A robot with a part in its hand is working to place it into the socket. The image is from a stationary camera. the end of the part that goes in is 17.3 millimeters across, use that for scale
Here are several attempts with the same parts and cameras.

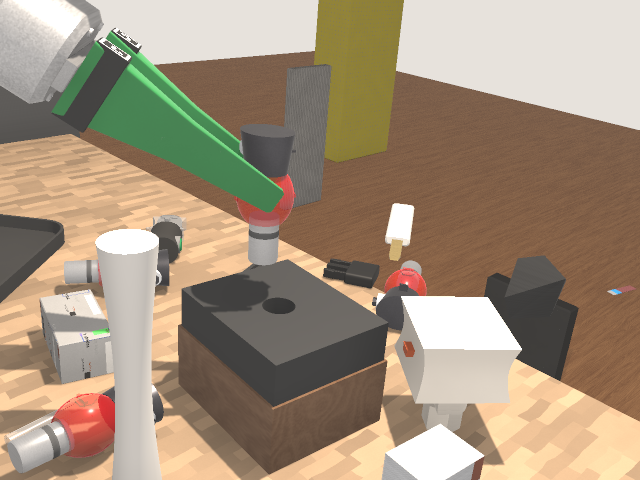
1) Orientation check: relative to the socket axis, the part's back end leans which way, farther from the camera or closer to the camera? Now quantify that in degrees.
3 degrees farther

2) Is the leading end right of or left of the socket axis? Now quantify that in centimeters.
1.1 cm left

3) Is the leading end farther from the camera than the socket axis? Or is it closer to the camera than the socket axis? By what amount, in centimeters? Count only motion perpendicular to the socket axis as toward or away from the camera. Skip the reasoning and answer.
1.4 cm farther
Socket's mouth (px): (278, 305)
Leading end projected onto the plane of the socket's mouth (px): (261, 293)
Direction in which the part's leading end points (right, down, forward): [-0.06, 0.93, 0.36]

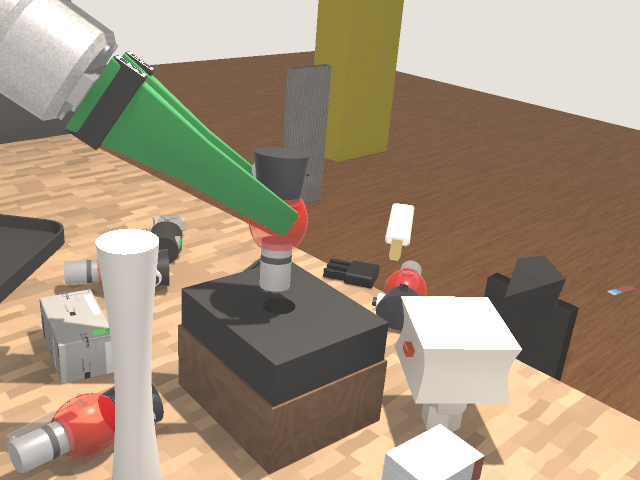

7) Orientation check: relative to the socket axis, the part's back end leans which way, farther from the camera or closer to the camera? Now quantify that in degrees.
8 degrees farther

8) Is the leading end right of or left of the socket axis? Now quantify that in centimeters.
0.3 cm left

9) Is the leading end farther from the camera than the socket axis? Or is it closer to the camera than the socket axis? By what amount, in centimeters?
0.3 cm closer
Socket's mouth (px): (278, 305)
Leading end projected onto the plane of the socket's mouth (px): (273, 308)
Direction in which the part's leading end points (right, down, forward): [-0.07, 0.96, 0.28]

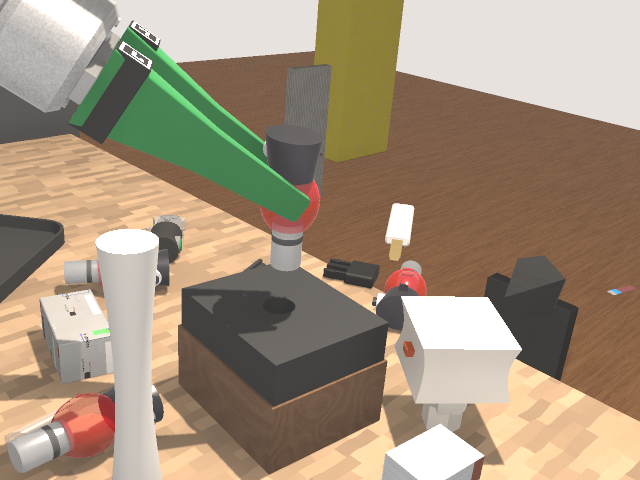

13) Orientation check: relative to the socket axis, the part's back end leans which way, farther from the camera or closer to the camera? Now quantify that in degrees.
2 degrees closer

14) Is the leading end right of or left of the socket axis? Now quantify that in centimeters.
0.2 cm right

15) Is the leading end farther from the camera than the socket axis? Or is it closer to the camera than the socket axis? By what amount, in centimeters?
0.0 cm
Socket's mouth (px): (278, 305)
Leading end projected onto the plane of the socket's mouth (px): (282, 305)
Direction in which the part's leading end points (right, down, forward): [-0.08, 0.89, 0.44]

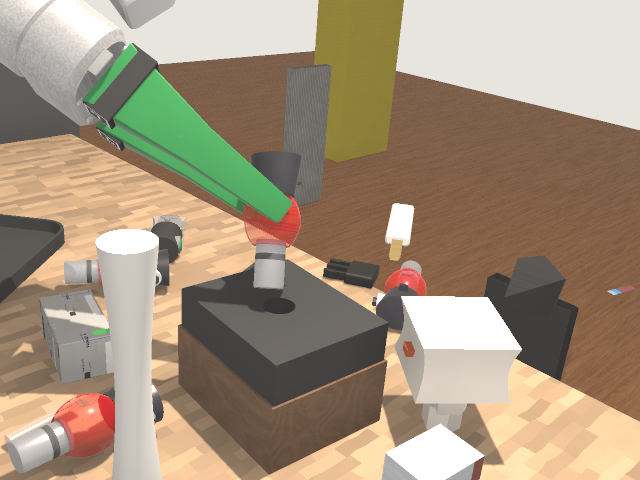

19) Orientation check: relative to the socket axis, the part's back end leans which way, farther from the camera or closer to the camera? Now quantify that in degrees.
31 degrees farther

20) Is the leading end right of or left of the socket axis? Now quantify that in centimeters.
0.7 cm left

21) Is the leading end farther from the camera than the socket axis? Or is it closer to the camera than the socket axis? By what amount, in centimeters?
0.0 cm
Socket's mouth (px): (278, 305)
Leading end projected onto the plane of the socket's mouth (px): (267, 305)
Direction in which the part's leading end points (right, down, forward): [-0.05, 0.99, -0.12]
